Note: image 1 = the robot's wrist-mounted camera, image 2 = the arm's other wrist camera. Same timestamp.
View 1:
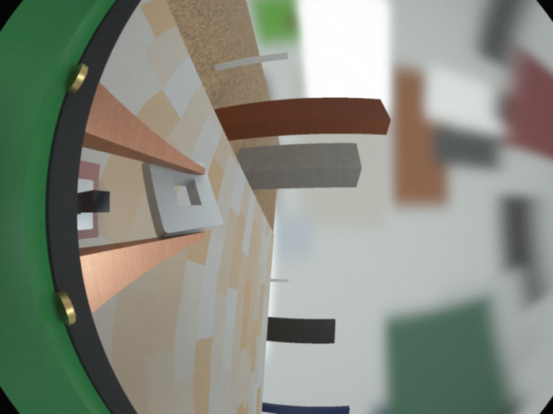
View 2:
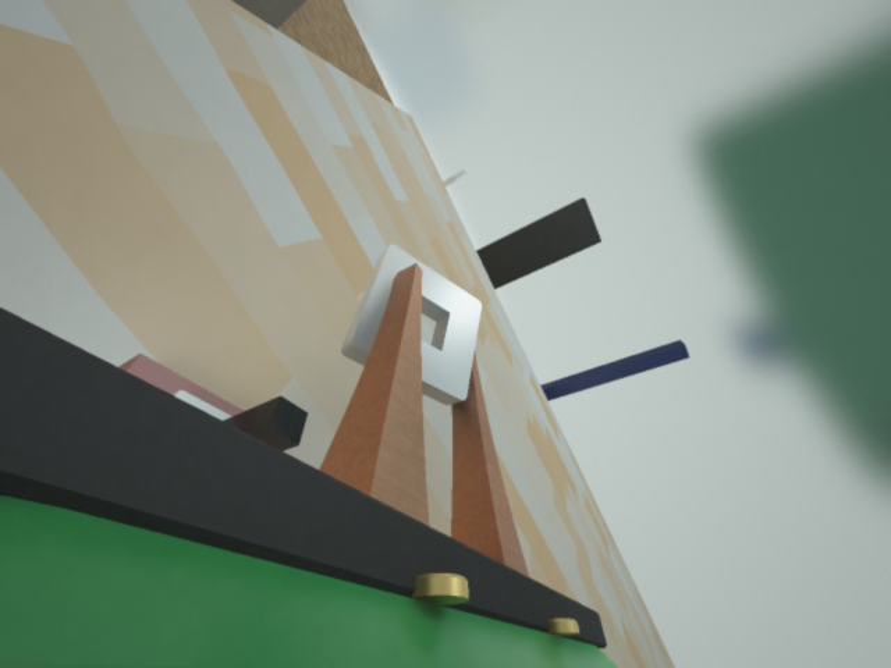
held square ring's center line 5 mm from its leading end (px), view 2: (425, 321)
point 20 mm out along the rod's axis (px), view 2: (354, 395)
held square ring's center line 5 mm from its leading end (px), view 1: (186, 192)
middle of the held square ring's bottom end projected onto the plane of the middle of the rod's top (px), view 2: (301, 379)
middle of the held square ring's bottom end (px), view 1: (178, 198)
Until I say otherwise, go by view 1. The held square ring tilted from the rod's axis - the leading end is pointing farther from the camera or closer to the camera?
farther
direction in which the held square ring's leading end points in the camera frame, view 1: [-0.83, 0.39, 0.40]
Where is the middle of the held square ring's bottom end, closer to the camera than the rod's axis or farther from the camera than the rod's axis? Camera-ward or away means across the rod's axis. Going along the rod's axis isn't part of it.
farther
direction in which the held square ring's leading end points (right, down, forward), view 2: [-0.57, 0.35, 0.74]
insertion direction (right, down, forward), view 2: [-0.86, 0.36, 0.36]
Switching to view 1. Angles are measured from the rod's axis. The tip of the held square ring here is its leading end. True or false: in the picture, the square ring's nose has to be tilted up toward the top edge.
True
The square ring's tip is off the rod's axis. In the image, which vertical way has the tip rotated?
Down
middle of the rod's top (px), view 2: (289, 420)
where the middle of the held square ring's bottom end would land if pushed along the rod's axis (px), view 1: (122, 201)
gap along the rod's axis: 35.2 mm
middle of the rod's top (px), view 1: (101, 201)
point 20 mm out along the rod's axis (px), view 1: (128, 199)
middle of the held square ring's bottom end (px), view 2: (413, 329)
